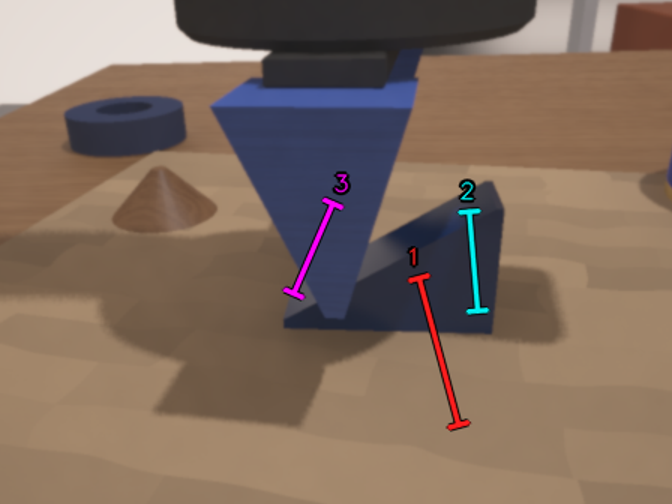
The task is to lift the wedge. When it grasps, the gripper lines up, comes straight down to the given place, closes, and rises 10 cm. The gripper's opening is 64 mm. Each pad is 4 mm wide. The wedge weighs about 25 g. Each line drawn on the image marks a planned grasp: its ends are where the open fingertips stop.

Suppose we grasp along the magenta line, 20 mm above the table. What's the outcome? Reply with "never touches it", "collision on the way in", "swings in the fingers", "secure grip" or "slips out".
never touches it
